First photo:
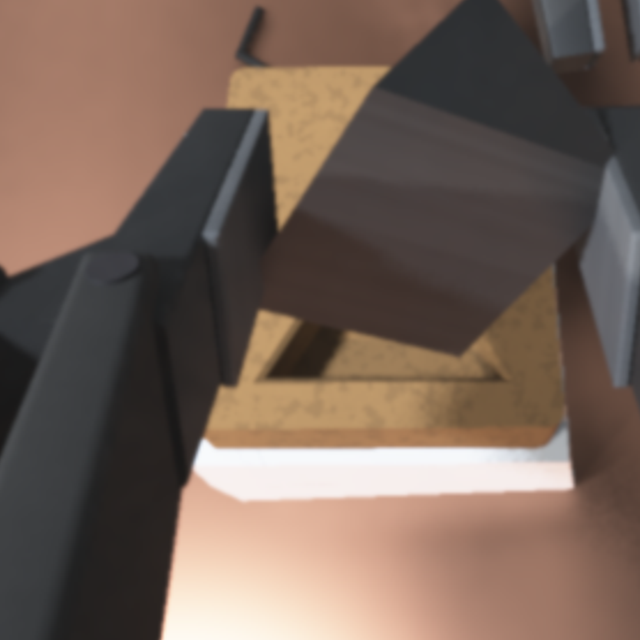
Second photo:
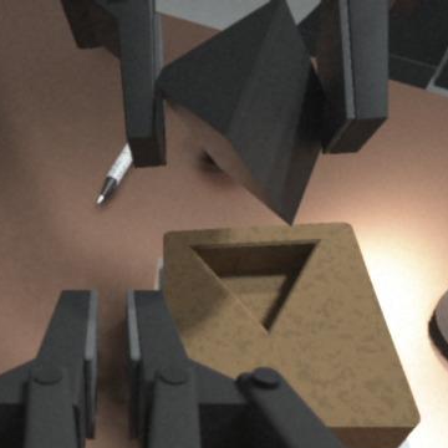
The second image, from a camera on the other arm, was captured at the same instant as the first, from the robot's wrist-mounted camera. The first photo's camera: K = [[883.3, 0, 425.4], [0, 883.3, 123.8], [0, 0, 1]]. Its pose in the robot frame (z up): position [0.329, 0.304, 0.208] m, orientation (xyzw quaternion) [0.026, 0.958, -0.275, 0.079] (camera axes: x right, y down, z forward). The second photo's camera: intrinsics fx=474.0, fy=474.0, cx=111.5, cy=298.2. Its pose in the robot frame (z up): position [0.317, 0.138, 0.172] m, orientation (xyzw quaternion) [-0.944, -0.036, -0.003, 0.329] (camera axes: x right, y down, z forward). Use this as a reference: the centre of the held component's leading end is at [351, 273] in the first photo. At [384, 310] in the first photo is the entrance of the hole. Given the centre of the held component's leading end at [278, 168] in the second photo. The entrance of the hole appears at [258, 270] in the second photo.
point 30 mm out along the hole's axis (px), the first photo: [376, 242]
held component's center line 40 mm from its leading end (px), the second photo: [217, 74]
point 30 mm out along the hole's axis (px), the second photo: [268, 199]
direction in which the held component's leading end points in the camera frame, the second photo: [0.60, 0.33, 0.73]
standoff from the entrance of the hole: 35 mm
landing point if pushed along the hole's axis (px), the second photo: [265, 254]
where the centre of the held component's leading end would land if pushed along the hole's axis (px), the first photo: [365, 348]
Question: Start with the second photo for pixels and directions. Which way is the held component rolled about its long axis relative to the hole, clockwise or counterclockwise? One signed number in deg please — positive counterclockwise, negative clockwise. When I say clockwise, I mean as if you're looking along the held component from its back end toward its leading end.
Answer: 0
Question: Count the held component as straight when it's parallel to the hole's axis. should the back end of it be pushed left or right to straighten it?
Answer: right
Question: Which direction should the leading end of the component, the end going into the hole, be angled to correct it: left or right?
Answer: left
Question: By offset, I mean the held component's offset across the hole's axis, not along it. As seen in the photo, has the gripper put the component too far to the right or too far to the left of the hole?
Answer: It has put it too far to the right.
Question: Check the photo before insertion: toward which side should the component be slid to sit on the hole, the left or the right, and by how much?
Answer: The left, 1 mm
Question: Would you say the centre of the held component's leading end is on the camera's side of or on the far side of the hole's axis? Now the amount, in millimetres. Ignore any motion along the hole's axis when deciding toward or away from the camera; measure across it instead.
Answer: far side, 8 mm
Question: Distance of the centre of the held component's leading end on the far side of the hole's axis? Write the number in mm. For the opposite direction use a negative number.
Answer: 8
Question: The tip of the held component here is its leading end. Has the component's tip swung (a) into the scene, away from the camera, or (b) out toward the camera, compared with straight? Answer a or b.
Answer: a
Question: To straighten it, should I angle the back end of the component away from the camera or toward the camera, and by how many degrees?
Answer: Away from the camera, 22 degrees
